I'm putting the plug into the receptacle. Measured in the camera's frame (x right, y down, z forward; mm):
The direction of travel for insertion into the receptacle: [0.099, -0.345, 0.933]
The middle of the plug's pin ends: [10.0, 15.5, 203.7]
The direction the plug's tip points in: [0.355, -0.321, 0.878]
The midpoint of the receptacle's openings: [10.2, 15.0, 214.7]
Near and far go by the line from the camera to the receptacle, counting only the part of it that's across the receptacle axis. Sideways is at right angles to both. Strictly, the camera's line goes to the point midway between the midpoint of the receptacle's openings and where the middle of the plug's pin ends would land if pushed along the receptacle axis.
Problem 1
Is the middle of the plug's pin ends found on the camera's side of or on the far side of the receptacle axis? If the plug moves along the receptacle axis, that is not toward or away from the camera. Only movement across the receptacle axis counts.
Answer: camera's side
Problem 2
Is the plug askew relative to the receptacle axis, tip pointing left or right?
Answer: right
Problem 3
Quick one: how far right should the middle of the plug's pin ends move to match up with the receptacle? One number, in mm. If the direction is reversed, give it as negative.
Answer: -0.6
